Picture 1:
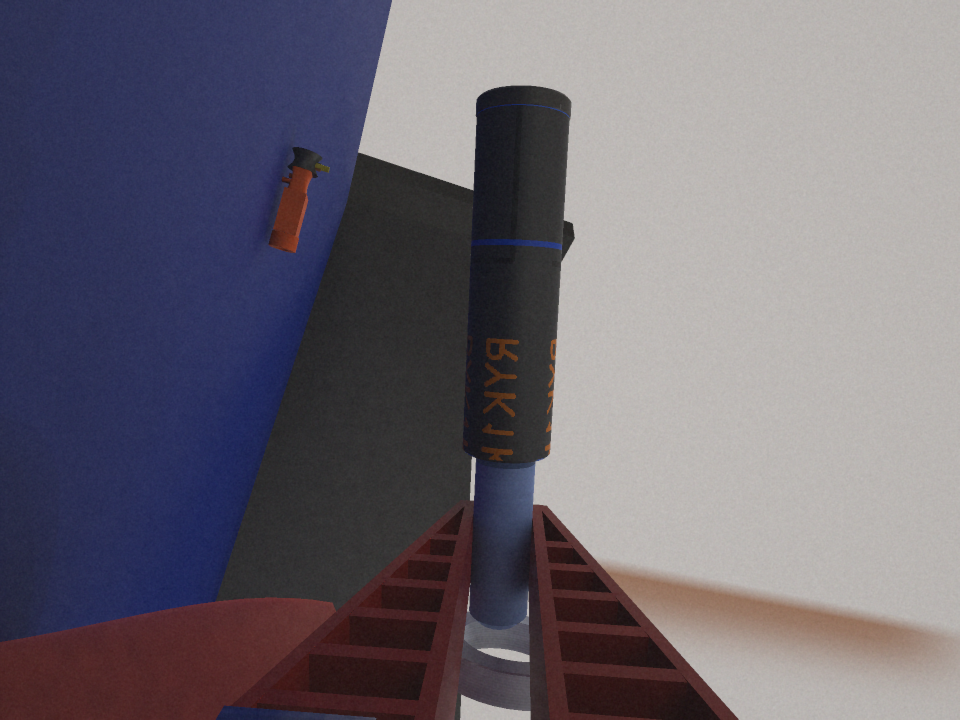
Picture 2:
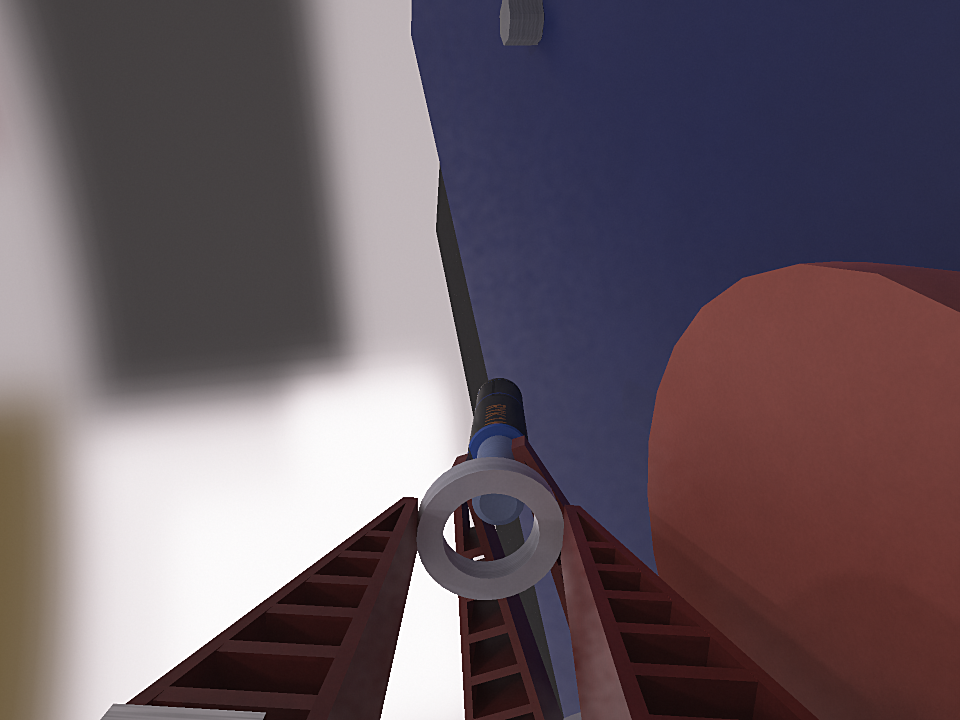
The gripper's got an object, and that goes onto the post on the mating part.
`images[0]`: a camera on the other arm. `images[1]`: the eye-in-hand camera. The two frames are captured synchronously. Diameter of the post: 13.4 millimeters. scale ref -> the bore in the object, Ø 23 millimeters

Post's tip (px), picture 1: (497, 618)
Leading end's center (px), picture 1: (511, 639)
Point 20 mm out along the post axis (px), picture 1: (493, 699)
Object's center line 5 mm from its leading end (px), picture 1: (508, 661)
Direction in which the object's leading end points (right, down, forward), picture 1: [0.14, -0.99, 0.06]
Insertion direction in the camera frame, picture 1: [0.04, -0.99, -0.11]
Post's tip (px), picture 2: (498, 503)
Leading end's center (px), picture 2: (488, 521)
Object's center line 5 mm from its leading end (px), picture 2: (490, 532)
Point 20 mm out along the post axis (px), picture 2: (497, 539)
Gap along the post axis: 3.4 mm
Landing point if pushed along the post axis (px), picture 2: (488, 515)
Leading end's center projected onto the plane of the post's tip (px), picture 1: (512, 625)
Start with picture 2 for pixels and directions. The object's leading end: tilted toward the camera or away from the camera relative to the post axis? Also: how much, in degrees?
8° toward
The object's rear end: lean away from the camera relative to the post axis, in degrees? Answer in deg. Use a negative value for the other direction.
8
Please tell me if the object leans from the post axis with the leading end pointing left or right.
Left
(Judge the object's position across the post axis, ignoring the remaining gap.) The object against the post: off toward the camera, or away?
away
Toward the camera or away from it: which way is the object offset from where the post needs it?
Away
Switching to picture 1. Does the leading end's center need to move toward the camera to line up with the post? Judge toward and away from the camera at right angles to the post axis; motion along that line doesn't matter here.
No
